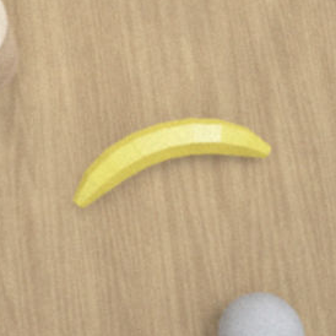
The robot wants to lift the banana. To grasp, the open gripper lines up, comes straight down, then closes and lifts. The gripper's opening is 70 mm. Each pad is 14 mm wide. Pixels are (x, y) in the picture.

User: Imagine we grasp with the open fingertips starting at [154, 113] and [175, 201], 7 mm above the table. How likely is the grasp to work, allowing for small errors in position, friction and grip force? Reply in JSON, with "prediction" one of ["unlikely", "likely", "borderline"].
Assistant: {"prediction": "likely"}
